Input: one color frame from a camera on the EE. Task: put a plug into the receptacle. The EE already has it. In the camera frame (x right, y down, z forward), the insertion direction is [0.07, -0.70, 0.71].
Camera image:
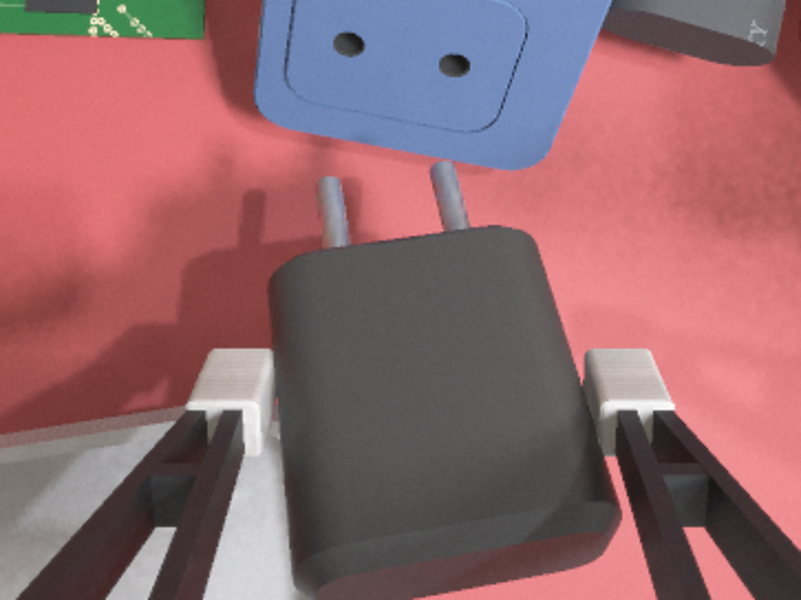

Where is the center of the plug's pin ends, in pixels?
x=384, y=175

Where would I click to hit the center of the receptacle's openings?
x=401, y=55

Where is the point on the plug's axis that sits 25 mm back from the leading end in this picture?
x=410, y=300

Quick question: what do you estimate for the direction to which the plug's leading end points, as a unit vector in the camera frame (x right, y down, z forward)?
[-0.18, -0.71, 0.68]

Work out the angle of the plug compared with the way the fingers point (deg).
32°

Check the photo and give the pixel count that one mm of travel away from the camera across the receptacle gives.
4.3

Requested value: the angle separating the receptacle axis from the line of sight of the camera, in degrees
41°

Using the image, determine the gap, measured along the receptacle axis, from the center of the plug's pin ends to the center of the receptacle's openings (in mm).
23.1 mm

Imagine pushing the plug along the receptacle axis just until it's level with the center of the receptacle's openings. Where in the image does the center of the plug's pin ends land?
x=397, y=81

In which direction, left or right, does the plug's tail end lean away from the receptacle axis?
Right

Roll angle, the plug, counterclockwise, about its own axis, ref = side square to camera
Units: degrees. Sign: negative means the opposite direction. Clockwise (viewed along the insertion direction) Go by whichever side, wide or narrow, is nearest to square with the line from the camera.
-6

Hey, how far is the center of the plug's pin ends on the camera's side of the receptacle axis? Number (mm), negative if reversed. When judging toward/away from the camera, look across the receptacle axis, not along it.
-6.4

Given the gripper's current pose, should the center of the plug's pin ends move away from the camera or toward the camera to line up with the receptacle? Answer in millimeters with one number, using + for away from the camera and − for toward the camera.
-6.4

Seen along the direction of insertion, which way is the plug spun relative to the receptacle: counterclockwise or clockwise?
It's spun counterclockwise.

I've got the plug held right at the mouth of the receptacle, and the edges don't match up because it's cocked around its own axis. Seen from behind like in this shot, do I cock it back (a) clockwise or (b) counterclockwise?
a
